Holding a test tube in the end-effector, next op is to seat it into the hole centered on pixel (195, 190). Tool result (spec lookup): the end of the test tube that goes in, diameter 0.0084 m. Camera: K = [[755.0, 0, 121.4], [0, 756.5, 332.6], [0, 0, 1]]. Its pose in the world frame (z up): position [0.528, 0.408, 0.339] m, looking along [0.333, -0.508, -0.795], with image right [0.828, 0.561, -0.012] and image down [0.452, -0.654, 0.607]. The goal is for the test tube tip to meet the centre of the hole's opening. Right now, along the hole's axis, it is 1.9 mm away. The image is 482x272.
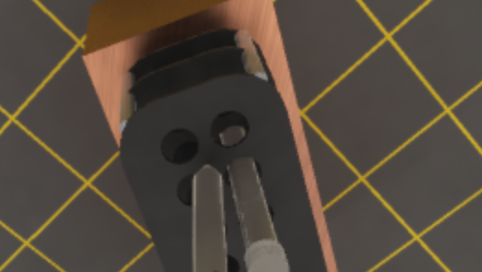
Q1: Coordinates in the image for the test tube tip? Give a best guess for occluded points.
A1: (207, 167)
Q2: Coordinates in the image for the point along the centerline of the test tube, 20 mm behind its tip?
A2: (208, 202)
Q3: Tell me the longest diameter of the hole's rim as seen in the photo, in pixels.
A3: 37
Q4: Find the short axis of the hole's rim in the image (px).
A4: 33
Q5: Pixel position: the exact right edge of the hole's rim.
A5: (213, 187)
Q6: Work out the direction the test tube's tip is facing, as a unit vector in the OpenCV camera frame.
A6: [0.07, -0.65, 0.76]
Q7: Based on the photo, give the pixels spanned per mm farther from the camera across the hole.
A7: 2.9
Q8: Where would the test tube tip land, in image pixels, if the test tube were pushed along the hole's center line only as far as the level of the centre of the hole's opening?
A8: (206, 165)
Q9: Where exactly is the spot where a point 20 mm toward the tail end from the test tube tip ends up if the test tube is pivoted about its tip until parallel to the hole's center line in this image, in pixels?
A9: (212, 198)
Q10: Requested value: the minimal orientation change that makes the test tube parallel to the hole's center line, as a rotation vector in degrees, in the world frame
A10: [-5, 1, 0]
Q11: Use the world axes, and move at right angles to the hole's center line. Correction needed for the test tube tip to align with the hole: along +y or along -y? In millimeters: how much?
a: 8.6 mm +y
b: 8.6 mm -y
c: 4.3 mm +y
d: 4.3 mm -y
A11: b
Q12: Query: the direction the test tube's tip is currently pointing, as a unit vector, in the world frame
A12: [0.02, 0.08, -1.00]
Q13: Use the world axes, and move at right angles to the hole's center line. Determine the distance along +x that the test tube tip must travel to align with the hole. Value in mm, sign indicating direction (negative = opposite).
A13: 2.2
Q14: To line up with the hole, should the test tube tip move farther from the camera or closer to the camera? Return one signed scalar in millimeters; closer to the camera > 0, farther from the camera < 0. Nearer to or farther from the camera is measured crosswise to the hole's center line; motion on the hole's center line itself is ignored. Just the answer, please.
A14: -7.6
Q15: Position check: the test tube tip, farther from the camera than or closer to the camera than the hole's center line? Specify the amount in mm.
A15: 7.6 mm closer
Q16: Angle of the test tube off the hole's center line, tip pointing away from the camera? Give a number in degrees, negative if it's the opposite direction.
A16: -3
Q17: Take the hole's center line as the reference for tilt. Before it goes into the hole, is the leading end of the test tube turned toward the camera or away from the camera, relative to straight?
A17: toward
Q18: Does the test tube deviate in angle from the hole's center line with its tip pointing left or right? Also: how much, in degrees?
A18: 4° right
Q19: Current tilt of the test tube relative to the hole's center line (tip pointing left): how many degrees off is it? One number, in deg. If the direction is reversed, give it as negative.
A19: -4
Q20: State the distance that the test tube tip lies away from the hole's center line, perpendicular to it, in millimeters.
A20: 8.9
